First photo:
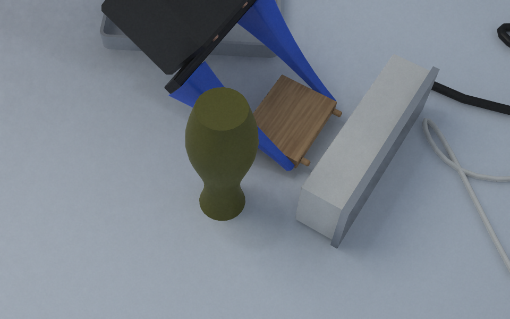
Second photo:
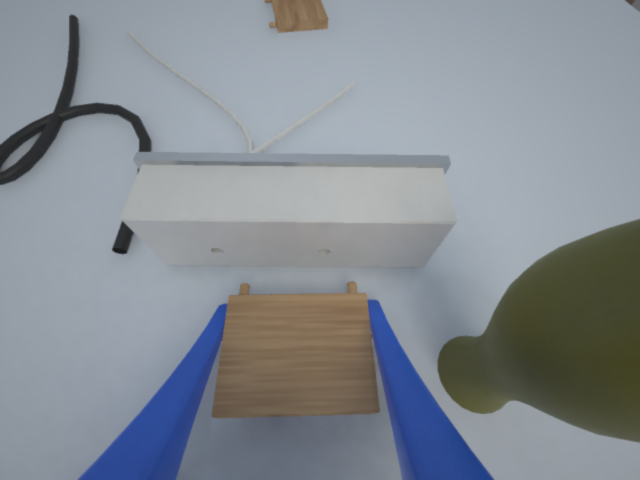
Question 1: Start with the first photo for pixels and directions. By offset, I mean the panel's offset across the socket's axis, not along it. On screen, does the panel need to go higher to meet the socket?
Yes

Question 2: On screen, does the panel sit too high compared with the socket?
No

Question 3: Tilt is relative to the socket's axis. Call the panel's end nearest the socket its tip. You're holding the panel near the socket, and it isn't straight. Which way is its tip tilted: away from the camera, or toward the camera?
away
